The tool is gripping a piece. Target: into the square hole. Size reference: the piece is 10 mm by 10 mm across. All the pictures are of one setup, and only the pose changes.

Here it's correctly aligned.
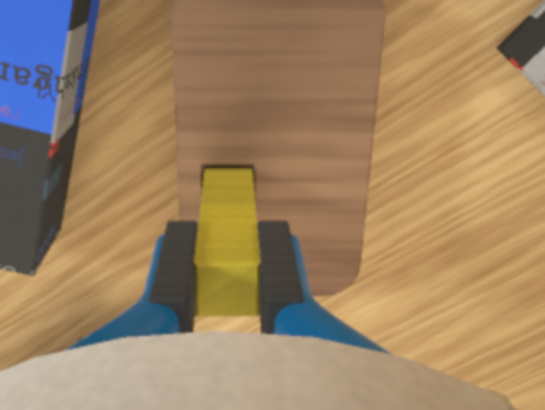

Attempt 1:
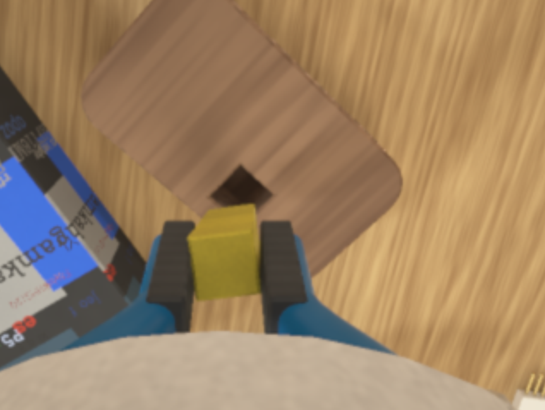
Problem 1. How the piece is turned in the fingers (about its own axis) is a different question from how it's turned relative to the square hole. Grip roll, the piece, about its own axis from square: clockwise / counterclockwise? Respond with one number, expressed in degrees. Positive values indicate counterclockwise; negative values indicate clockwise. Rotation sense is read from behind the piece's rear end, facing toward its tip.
7.5

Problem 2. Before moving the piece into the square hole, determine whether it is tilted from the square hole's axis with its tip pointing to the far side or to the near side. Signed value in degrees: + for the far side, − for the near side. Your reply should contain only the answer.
15.7

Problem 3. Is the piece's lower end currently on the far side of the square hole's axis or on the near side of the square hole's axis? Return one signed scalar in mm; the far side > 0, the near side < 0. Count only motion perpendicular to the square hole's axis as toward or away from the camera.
3.4

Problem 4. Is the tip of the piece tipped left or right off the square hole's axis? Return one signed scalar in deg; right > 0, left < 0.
2.1

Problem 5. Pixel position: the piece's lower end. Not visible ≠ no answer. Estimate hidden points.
[234, 228]

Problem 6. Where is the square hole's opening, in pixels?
[241, 196]

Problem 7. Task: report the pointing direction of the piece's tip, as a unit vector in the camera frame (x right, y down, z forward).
[0.05, -0.04, 1.00]

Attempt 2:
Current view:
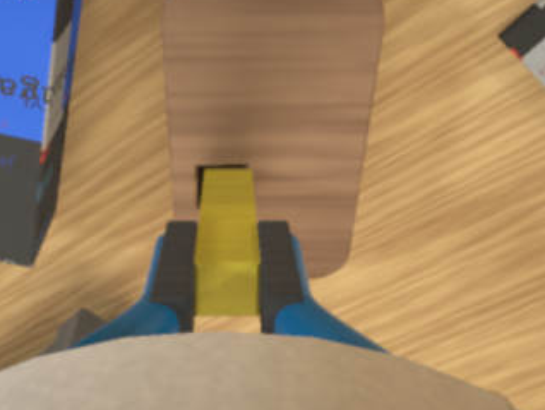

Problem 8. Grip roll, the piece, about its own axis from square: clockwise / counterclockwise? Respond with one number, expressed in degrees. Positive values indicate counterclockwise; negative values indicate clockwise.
0.0

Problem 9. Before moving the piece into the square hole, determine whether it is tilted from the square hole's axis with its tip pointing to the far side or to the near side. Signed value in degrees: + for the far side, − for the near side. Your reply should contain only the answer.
10.6

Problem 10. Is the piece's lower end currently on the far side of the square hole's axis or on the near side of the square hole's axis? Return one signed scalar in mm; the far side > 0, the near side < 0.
-0.1

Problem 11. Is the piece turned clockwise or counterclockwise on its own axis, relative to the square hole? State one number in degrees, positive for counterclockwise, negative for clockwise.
0.0

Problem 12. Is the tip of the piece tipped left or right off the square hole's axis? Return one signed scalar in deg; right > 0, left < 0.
0.9

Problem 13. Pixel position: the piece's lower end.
[228, 189]

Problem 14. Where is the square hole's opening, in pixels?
[221, 187]

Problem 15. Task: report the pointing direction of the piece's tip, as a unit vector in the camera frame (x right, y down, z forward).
[0.00, -0.38, 0.93]

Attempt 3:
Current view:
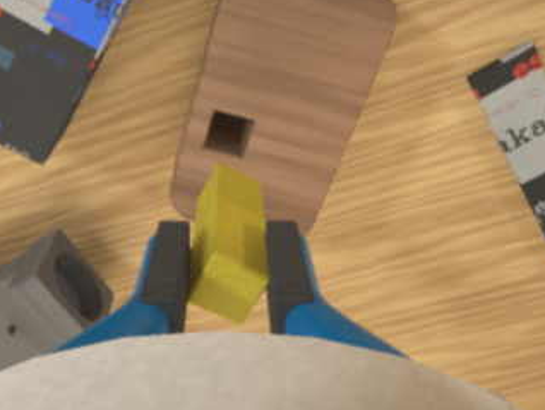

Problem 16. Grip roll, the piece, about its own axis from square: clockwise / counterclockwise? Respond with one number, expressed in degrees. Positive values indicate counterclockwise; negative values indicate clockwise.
-27.8

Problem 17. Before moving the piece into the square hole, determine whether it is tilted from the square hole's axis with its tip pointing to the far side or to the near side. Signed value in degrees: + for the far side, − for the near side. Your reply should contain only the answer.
4.8

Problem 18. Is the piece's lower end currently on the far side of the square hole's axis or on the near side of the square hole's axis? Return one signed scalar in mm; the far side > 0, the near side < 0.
1.6

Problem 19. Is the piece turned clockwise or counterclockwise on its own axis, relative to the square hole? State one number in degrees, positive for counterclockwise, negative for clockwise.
-11.8

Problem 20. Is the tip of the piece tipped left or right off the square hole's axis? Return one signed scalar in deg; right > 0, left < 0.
0.3

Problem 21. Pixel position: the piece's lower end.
[228, 189]

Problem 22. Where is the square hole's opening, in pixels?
[228, 134]

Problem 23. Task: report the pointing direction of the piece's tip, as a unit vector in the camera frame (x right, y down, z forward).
[0.00, -0.38, 0.93]

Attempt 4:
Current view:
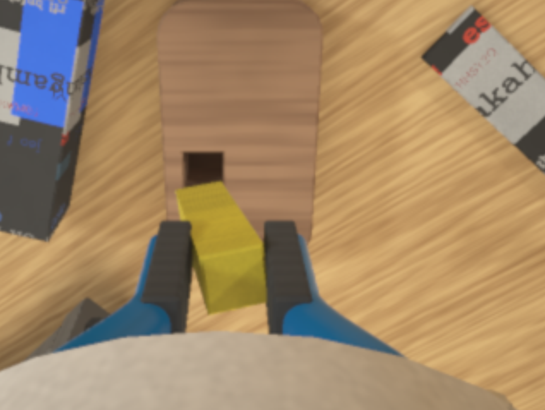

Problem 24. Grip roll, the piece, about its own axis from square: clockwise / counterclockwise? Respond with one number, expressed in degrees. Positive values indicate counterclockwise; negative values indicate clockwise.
7.8

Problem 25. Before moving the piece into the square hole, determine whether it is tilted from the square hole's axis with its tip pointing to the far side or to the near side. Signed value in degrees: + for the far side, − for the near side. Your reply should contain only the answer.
9.7

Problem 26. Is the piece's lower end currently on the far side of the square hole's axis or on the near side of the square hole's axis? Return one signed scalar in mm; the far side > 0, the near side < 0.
-4.5

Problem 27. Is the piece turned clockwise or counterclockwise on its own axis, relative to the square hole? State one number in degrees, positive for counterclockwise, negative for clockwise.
6.8

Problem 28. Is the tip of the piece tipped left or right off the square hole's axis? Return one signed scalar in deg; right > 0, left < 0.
-9.8

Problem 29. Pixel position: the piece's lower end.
[201, 206]

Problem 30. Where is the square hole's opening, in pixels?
[203, 171]

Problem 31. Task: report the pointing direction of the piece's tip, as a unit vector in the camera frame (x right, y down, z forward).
[-0.19, -0.23, 0.95]

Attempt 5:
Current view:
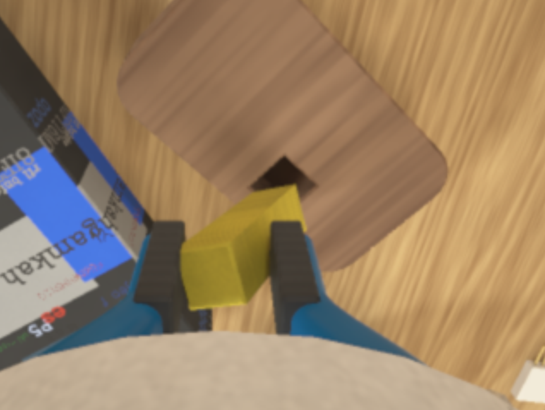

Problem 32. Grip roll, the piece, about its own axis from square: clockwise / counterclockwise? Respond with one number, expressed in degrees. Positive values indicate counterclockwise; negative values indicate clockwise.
15.8

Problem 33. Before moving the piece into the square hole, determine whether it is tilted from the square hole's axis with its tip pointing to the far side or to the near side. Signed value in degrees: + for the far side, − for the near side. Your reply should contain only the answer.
17.9

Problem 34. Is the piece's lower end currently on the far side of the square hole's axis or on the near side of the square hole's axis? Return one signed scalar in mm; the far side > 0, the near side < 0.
1.1

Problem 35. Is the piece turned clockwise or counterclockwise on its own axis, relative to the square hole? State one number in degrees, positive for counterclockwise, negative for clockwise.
-27.5

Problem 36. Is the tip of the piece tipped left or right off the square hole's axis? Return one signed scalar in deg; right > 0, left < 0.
19.8

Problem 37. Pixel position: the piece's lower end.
[279, 210]

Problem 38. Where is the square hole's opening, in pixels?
[283, 186]

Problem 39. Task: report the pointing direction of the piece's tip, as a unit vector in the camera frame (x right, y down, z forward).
[0.37, -0.21, 0.91]

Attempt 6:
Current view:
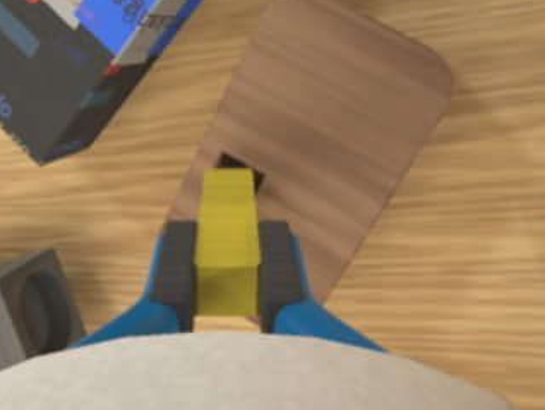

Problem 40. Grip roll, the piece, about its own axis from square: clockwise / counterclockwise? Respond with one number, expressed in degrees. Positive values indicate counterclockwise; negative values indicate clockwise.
0.0

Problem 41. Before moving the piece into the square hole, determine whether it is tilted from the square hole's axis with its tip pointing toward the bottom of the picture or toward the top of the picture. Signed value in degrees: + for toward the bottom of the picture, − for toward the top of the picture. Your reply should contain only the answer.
-8.4

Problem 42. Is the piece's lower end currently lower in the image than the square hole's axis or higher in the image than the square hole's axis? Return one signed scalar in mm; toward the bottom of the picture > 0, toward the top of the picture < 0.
0.0

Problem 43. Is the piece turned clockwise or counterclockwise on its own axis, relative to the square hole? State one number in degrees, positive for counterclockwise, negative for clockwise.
24.9

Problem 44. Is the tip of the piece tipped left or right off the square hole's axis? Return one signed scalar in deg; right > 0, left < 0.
-17.3

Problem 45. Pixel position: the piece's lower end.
[228, 189]

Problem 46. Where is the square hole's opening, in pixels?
[233, 184]

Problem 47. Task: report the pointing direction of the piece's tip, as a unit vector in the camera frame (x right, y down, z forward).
[0.00, -0.38, 0.93]

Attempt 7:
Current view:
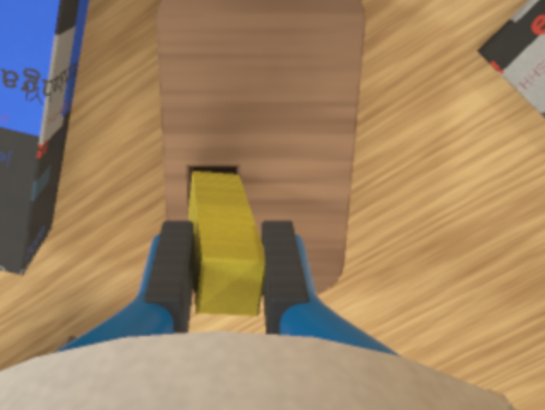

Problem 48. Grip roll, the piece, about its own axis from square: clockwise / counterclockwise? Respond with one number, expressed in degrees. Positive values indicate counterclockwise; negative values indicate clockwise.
-6.9

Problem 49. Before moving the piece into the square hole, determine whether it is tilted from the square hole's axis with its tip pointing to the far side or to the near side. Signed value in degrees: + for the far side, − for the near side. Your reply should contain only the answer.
2.6

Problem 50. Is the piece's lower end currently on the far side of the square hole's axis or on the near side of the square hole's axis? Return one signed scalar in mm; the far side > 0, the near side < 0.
-0.2

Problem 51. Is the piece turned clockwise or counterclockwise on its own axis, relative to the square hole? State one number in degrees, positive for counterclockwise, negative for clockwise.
-7.0

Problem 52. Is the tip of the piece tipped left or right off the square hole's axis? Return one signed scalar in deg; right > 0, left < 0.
-5.8

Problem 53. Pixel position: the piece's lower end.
[213, 193]

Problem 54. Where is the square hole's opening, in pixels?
[213, 190]

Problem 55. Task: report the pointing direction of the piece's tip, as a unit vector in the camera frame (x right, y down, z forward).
[-0.10, -0.34, 0.94]
